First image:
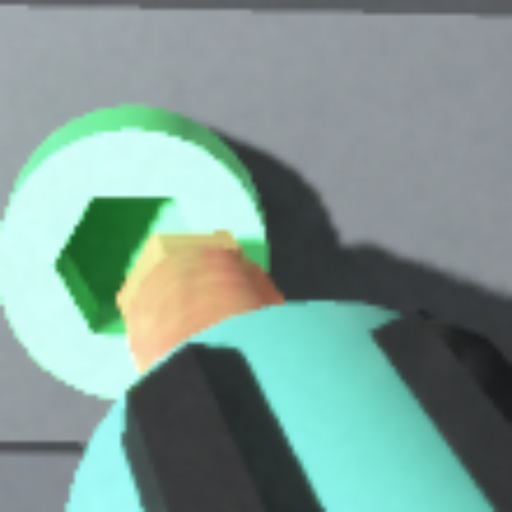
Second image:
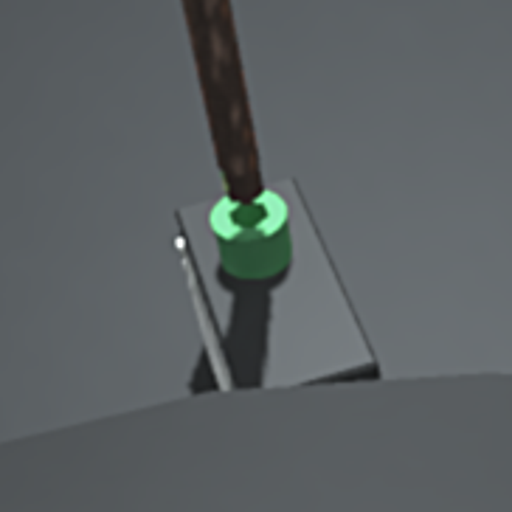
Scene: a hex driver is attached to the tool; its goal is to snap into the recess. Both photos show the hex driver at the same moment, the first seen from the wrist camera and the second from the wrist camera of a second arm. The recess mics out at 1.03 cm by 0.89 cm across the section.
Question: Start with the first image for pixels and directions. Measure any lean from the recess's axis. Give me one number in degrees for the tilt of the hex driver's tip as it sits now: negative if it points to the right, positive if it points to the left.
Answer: +5°

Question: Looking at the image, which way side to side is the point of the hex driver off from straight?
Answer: Left

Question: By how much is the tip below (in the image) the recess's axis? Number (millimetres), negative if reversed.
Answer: 0

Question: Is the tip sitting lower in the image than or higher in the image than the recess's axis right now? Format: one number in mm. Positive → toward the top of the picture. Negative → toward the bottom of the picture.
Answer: 0

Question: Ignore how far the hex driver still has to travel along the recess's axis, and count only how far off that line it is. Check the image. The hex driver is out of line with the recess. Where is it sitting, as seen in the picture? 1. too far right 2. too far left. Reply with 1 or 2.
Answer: 1

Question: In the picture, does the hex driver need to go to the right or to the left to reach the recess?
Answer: It needs to go to the left.
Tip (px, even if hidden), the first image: [191, 296]
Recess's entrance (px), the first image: [133, 266]
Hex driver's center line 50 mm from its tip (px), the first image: [277, 472]
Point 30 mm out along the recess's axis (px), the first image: [125, 352]
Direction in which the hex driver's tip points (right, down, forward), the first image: [-0.16, -0.27, 0.95]
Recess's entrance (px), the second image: [248, 214]
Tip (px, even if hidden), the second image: [245, 193]
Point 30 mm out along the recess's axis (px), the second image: [226, 110]
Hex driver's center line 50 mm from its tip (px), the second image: [208, 12]
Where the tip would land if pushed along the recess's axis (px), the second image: [251, 225]
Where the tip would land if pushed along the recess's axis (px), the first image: [191, 270]

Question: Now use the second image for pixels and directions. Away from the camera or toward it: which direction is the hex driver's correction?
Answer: Away from the camera.

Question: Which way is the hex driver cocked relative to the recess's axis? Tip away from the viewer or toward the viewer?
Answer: Away

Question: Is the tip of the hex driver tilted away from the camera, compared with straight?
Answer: Yes
